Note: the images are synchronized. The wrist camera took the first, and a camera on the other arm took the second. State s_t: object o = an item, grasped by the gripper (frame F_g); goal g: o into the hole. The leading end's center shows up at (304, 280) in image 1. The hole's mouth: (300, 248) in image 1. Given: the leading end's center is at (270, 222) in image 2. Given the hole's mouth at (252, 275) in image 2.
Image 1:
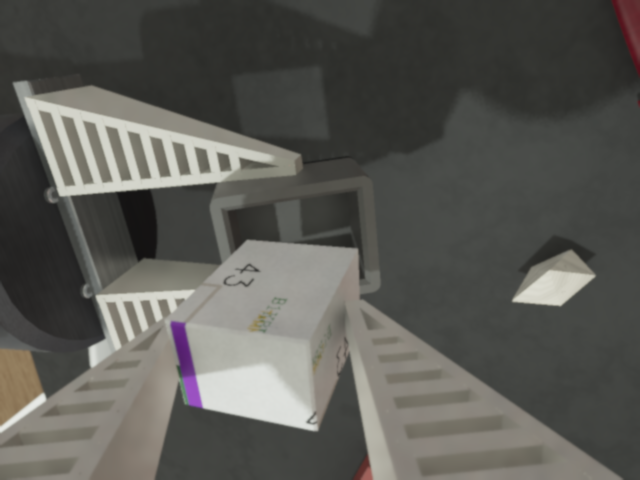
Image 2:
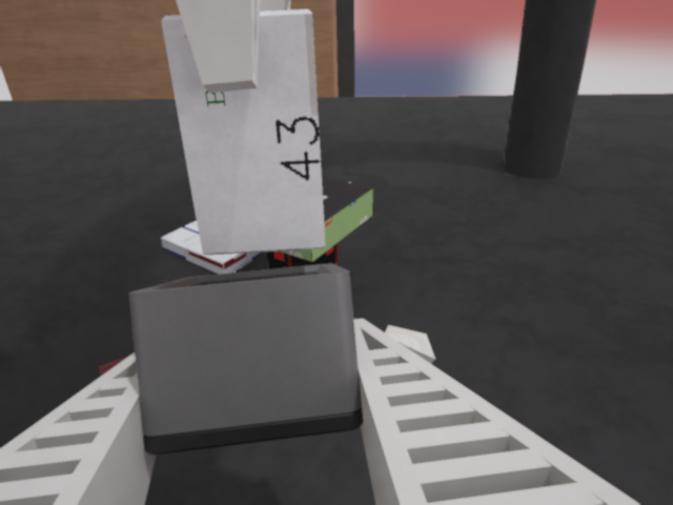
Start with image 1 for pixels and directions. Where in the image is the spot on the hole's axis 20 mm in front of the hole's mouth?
(306, 282)
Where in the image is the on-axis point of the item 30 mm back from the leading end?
(255, 354)
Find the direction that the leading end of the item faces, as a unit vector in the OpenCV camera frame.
[0.30, -0.42, 0.86]
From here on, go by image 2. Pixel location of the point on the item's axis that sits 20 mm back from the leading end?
(259, 118)
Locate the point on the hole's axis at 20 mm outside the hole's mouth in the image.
(242, 173)
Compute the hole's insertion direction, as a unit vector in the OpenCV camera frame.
[0.09, 1.00, 0.02]
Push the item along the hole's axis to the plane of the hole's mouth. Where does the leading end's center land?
(275, 272)
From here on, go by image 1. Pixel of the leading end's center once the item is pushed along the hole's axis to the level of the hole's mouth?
(301, 263)
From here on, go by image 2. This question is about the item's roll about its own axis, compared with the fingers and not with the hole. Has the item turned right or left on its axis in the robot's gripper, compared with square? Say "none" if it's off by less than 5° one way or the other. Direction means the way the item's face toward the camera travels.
none
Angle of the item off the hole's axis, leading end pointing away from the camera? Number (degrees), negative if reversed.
24
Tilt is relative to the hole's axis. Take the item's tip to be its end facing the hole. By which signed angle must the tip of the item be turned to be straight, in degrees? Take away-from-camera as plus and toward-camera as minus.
-24°
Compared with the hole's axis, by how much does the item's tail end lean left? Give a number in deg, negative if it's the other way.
1
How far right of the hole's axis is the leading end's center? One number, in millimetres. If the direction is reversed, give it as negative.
4.6
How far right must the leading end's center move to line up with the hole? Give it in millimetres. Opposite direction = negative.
-4.6
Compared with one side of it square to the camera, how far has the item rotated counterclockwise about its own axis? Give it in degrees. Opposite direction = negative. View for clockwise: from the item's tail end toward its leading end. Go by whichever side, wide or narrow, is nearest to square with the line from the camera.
-6
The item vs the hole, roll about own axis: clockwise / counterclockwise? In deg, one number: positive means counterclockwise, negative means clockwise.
-3
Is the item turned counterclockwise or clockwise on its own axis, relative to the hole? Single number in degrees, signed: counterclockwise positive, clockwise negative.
-3
